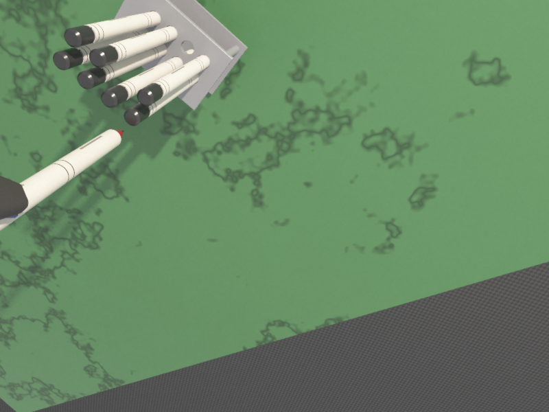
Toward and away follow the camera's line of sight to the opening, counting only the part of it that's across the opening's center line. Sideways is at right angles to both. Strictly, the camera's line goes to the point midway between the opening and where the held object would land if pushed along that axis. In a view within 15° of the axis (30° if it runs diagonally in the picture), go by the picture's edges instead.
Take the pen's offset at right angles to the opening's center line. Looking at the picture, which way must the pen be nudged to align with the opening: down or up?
Up
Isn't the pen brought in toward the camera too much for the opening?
No
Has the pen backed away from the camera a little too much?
Yes
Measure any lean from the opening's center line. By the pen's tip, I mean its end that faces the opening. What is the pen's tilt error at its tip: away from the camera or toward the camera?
The tip is off by 7° away from the camera.
